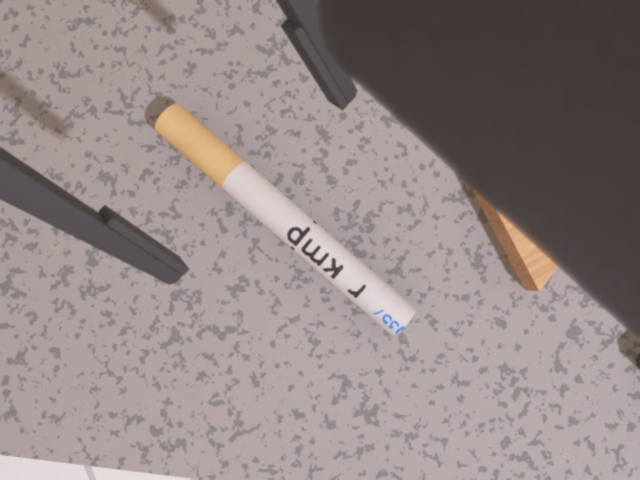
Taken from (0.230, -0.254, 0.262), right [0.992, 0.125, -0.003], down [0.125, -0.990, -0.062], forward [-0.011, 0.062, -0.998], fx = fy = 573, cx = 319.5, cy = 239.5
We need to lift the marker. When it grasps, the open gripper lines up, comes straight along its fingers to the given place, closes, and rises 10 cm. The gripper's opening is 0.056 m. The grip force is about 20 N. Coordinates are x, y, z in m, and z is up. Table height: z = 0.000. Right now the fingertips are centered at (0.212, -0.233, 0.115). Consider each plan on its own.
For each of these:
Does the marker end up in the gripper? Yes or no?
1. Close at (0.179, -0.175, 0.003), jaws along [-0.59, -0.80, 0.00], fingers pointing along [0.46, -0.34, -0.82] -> No
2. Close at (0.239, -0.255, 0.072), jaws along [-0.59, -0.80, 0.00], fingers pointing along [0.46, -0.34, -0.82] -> No
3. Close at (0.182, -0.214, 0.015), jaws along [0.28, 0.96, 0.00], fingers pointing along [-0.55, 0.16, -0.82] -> No
